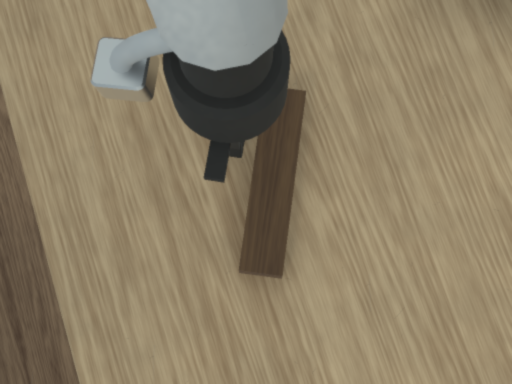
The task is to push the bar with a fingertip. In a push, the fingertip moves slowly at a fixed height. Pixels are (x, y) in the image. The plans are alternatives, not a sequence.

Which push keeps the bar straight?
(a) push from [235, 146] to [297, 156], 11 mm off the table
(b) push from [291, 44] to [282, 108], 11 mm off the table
(b)
